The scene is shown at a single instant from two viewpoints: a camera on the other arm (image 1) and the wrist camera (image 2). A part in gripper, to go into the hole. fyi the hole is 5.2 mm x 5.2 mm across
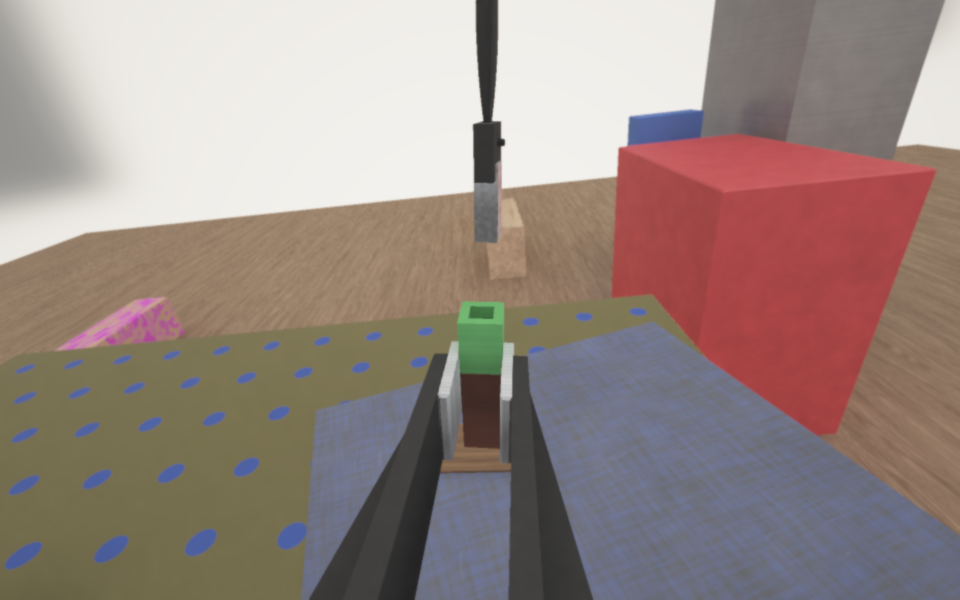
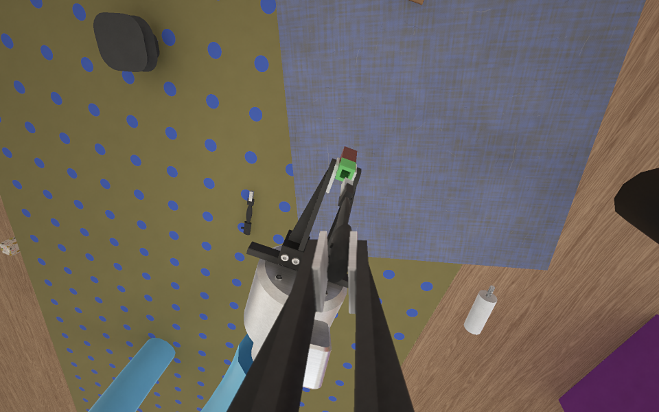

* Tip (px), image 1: [488, 239]
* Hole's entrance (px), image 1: [481, 312]
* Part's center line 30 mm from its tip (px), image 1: [487, 65]
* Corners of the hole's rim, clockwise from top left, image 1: [470, 306], [494, 306], [493, 319], [468, 318]
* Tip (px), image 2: [347, 182]
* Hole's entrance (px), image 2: [345, 174]
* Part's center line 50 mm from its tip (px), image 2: [341, 233]
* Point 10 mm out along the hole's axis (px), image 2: [343, 181]
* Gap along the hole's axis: 15.3 mm
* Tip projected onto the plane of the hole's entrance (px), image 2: [348, 171]
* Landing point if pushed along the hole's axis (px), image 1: [489, 306]

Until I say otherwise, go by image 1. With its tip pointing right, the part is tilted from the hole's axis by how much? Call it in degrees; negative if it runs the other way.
-1

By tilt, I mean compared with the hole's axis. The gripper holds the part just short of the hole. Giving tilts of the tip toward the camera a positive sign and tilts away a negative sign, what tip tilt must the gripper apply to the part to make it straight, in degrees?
-2°

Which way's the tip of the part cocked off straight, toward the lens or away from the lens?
Toward

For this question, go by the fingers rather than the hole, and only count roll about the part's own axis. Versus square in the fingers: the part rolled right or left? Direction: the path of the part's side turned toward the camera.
Left

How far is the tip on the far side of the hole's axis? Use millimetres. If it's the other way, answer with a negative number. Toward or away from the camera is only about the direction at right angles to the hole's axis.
2.5

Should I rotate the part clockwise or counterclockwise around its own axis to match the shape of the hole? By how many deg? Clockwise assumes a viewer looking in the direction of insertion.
Counterclockwise, 7°

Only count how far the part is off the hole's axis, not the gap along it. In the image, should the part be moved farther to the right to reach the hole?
No
